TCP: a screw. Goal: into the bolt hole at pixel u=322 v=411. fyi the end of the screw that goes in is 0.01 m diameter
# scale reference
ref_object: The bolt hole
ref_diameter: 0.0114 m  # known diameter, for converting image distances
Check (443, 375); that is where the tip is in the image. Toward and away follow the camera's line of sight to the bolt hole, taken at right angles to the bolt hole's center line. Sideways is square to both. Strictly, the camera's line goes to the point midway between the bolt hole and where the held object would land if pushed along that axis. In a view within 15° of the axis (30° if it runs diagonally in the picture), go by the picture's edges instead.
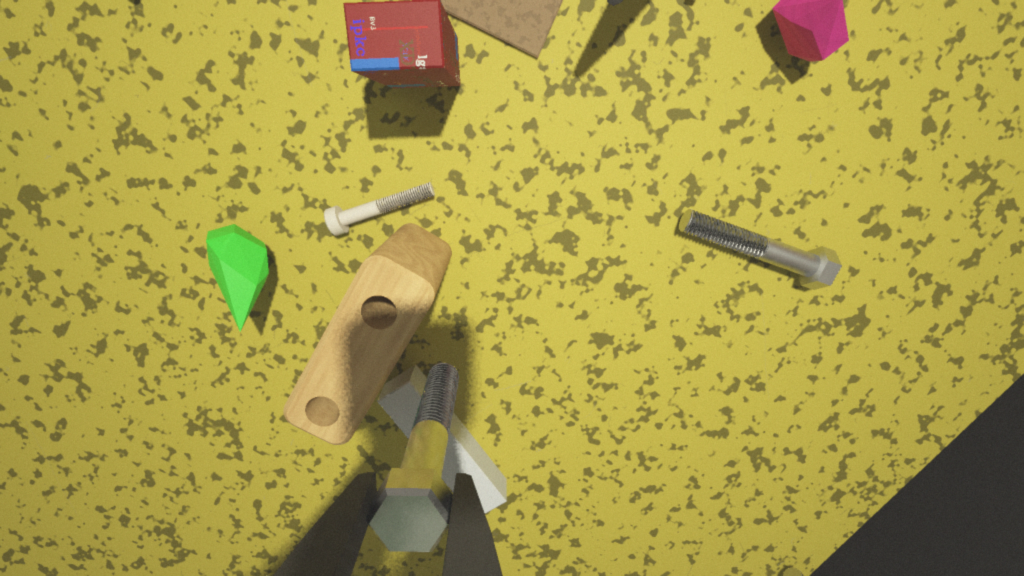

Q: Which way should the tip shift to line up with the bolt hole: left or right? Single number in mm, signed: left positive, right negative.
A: 31

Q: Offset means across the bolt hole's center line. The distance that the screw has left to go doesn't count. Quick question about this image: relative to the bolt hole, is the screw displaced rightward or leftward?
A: It's displaced rightward.

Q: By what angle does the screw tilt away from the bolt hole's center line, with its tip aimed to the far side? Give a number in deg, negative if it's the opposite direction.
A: 0

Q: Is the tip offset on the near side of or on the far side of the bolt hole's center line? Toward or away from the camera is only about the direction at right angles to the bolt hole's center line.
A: Near side

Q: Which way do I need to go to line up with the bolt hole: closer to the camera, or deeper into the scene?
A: Deeper into the scene.
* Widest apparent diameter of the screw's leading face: 30 px
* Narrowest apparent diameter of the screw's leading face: 27 px
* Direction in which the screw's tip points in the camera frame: [-0.01, -0.29, 0.96]
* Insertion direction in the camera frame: [-0.01, -0.29, 0.96]
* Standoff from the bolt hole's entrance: 1 mm
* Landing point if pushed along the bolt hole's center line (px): (444, 373)
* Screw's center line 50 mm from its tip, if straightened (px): (420, 474)
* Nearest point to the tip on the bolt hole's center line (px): (320, 413)
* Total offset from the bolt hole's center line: 43 mm
